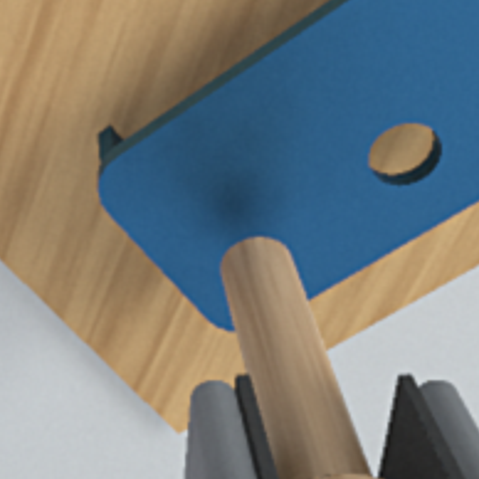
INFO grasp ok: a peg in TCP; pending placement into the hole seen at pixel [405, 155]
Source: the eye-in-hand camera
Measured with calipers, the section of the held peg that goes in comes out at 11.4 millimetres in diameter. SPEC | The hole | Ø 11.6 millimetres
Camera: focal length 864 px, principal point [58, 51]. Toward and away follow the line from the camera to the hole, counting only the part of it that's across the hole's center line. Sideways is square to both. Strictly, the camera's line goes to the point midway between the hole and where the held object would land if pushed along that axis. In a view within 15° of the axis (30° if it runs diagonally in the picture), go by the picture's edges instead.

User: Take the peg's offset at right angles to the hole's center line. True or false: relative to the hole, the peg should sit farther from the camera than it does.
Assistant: False

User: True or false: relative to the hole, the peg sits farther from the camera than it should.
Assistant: True

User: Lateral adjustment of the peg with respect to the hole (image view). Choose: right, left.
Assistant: Right

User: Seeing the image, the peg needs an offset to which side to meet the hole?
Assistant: The right

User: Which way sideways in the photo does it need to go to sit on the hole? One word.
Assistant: right
